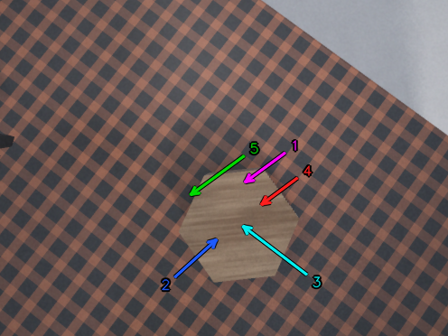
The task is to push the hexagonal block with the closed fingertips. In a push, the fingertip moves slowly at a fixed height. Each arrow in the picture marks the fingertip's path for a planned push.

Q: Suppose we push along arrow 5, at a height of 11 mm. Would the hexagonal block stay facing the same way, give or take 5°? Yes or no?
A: No
